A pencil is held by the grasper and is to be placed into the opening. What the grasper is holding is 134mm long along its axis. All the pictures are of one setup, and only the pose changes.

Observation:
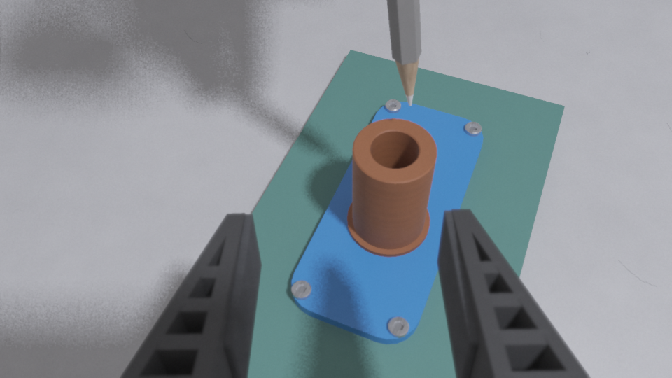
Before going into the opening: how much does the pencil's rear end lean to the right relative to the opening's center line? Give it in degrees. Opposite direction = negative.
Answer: -7
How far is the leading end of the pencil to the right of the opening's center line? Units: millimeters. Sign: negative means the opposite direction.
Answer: 3.3
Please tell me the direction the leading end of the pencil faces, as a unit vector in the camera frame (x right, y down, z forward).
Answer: [0.15, 0.59, 0.80]

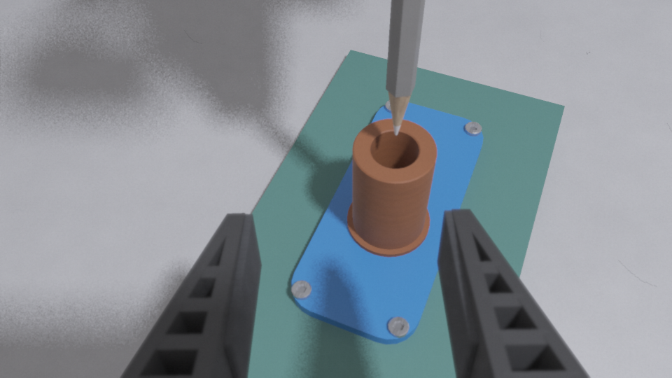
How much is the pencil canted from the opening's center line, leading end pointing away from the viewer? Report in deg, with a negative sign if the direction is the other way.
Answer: 0
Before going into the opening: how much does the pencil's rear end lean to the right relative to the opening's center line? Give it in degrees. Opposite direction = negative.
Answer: 0
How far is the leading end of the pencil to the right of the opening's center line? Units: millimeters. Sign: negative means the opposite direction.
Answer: 0.0
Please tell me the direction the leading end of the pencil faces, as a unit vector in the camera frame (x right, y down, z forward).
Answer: [0.02, 0.58, 0.81]

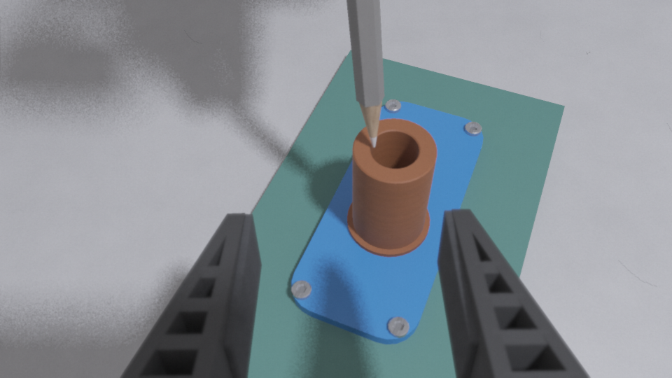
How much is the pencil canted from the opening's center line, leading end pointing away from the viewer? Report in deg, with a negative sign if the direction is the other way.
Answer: -5
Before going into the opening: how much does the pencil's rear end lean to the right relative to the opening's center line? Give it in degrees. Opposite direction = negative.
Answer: -5
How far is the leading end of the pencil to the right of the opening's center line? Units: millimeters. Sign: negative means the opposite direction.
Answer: -6.5
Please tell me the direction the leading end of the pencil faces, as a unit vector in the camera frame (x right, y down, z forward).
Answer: [0.10, 0.66, 0.75]

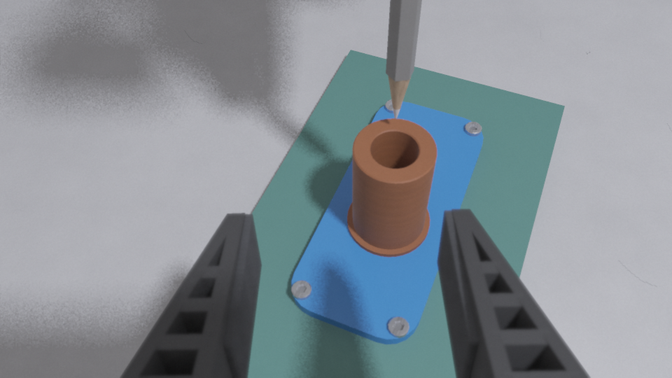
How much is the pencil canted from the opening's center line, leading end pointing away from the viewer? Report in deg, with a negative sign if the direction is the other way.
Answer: 1
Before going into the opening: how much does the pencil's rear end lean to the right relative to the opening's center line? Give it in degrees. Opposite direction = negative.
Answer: 0
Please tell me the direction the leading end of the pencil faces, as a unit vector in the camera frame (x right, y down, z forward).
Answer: [0.03, 0.57, 0.82]

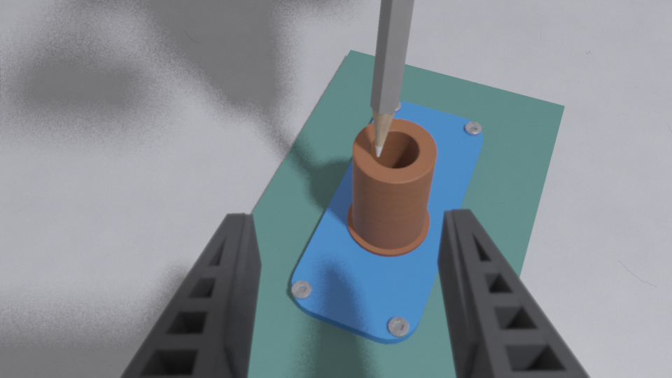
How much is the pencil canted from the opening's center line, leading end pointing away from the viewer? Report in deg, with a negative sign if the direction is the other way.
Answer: -8
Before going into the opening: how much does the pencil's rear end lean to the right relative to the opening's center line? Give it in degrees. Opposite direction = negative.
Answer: 3
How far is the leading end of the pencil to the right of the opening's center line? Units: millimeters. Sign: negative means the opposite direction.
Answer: -5.0
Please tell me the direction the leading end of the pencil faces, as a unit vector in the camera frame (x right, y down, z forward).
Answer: [-0.04, 0.68, 0.73]

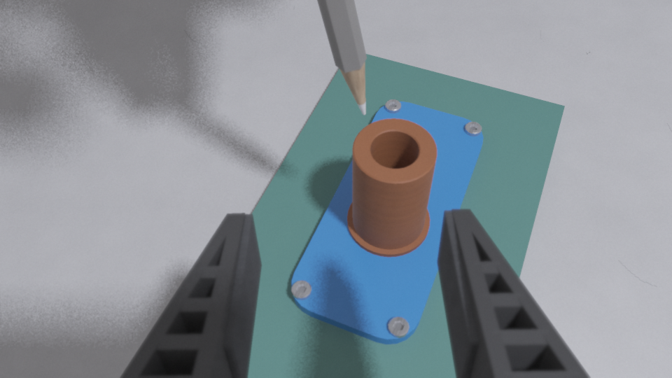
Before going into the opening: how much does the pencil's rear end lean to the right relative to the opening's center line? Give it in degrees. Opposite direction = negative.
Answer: -11
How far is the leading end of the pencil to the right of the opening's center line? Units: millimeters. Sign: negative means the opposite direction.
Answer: -9.5
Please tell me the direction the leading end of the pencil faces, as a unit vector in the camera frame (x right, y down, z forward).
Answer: [0.21, 0.58, 0.79]

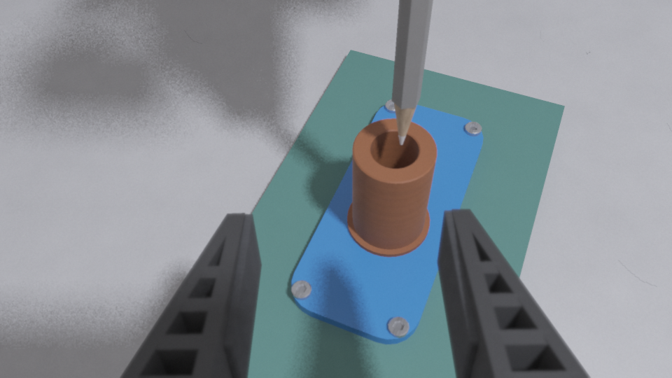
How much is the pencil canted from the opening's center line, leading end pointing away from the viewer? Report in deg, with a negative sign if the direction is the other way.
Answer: 0
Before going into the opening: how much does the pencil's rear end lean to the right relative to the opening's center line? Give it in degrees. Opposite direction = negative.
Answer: 0
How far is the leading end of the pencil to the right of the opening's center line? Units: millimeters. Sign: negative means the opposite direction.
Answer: 1.9
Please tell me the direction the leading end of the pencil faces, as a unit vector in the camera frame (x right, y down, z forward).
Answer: [0.02, 0.58, 0.81]

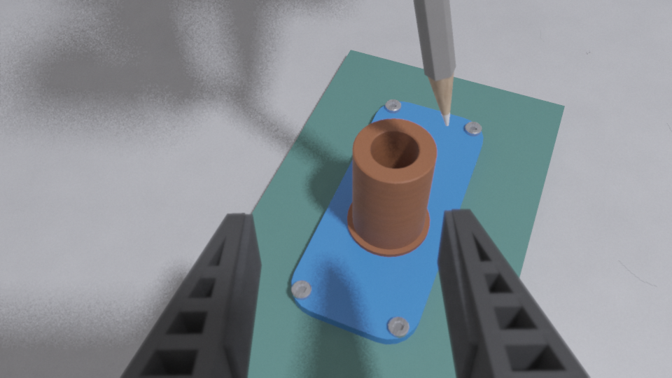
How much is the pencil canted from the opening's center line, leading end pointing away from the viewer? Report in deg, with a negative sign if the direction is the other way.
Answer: -3
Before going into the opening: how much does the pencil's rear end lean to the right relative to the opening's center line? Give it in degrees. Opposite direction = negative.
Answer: -13
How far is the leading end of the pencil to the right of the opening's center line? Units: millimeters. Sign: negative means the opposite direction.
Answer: 14.1
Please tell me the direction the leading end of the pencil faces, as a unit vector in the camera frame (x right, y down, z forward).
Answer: [0.23, 0.64, 0.74]
